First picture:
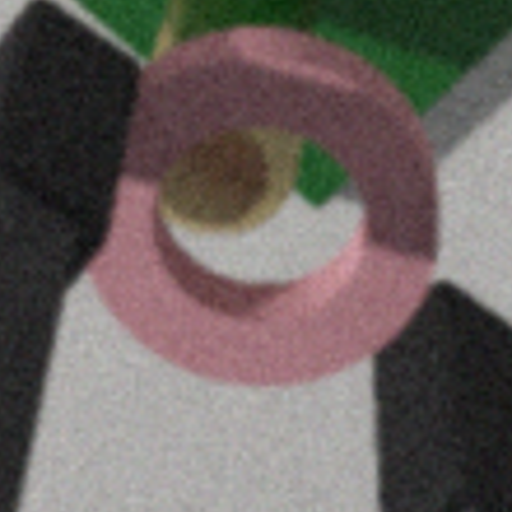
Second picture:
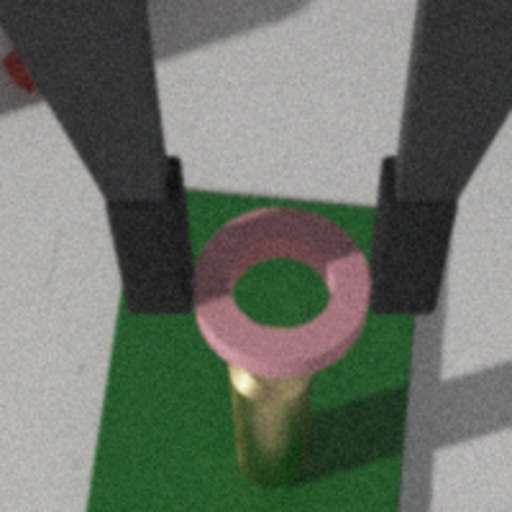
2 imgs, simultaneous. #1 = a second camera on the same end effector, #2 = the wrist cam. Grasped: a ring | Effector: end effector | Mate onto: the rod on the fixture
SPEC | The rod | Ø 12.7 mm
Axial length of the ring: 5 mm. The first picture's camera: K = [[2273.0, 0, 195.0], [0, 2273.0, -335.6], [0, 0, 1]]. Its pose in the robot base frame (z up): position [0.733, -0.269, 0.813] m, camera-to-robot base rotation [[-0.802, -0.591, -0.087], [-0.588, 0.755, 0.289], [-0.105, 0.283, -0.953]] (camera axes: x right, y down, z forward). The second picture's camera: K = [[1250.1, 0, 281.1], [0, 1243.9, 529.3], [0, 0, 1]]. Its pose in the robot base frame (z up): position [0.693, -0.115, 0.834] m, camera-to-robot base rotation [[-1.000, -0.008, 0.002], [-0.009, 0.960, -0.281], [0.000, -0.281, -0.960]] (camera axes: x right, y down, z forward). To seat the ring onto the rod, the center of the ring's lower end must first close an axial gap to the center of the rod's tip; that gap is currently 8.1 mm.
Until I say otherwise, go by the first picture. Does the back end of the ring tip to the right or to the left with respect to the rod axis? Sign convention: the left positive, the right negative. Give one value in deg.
-2
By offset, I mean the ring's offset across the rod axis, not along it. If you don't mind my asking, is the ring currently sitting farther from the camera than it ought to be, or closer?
closer
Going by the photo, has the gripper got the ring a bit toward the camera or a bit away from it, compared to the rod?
A bit toward the camera, 4.2 mm.
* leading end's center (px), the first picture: (261, 189)
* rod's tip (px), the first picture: (210, 174)
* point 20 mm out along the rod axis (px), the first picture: (180, 324)
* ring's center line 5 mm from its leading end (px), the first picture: (258, 224)
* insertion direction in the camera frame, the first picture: [0.11, -0.28, 0.95]
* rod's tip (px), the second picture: (271, 359)
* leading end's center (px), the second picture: (281, 301)
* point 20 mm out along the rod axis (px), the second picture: (270, 297)
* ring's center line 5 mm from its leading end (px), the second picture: (281, 284)
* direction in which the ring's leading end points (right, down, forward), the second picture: [-0.01, 0.32, 0.95]
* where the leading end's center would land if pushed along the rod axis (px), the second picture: (281, 325)
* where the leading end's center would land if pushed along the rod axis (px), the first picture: (269, 134)
